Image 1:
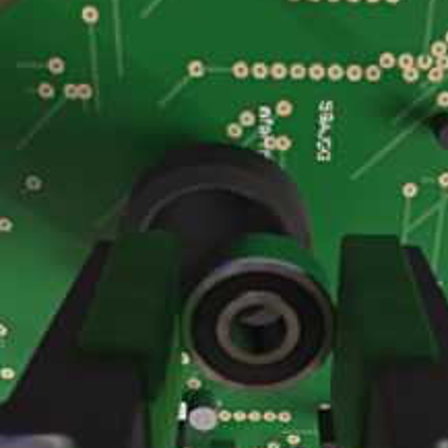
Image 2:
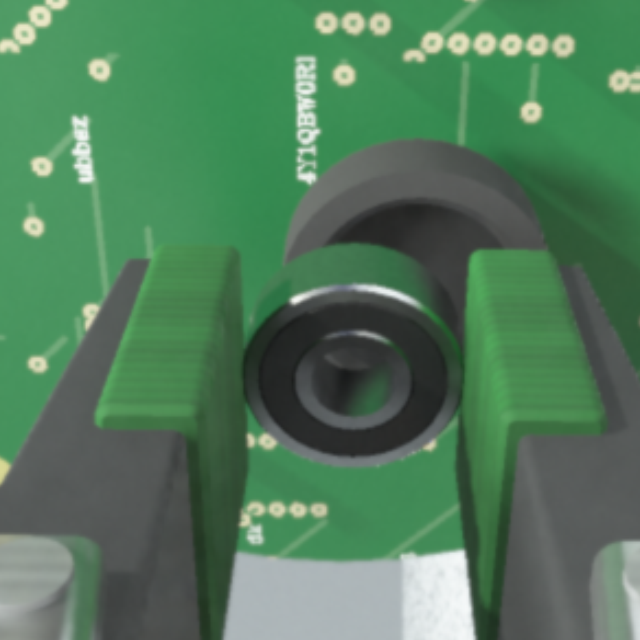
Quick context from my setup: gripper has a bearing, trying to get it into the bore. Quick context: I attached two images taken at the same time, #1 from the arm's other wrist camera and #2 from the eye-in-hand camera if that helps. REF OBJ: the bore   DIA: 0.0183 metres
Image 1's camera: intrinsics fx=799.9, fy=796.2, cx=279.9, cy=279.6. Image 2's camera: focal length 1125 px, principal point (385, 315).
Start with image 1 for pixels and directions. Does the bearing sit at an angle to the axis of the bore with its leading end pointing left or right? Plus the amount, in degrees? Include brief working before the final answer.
Leading end at (258, 300)
10 mm back along its center line: (258, 344)
If it were straight, that would be at (257, 347)
The difference has a component of 0.5 px right
At about 9.15 px/mm, that's 0.5 / 9.15 = 0.1 mm
Its rear end leans asin(0.1 / 10) = 1° that way, so its leading end points left
=> 1 deg left

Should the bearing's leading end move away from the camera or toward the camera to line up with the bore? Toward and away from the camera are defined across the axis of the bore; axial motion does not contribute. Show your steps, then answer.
Image 1: leading end at (258, 300), bore at (214, 256)
Image 2: leading end at (354, 336), bore at (417, 298)
Let g be the gap along the axis, d the offset away from image 1's camera, and s the offset to the right in image 1
s ≈ 5.8 mm
In image 1 it looks 4.7 mm out along the axis: 0.47 g + 0.88 d - 0.05 s = 4.7
In image 2 it looks 2.8 mm out along the axis: 0.48 g - 0.86 d - 0.15 s = 2.8
Solving: g = 9.1 mm, d = 0.8 mm
=> toward
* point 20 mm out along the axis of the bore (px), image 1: (203, 343)
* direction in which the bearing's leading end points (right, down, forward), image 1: [-0.02, -0.46, 0.89]
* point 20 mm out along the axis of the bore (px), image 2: (428, 423)
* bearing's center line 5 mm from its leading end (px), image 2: (353, 369)
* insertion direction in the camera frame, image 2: [-0.02, -0.49, 0.87]
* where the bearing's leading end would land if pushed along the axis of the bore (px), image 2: (355, 286)
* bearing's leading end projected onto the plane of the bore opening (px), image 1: (258, 265)
